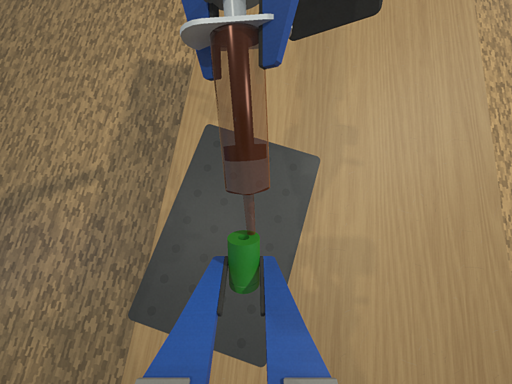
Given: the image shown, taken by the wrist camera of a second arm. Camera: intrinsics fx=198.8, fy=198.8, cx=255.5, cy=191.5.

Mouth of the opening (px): x=243, y=237
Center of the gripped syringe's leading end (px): x=251, y=233
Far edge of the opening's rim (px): x=243, y=234
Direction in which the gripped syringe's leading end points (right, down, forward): [0.06, 0.96, 0.27]
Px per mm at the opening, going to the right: 2.0
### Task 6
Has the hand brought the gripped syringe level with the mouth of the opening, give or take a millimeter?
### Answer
Yes
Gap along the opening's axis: 0 mm
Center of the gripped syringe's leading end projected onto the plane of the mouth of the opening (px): x=251, y=233
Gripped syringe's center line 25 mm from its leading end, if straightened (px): x=250, y=186
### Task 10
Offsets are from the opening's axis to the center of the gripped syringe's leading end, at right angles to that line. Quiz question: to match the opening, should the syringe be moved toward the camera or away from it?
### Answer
Toward it
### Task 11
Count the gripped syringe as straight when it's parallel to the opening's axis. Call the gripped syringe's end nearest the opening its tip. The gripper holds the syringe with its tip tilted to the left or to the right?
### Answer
The tip is tilted to the right.
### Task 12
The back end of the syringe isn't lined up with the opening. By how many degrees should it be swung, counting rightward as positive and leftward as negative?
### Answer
+3°
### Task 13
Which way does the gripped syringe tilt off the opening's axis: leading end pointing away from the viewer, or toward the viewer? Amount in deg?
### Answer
1° away
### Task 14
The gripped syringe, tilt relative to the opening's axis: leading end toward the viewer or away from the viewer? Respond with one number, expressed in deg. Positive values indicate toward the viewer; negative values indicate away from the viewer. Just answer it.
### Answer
-1
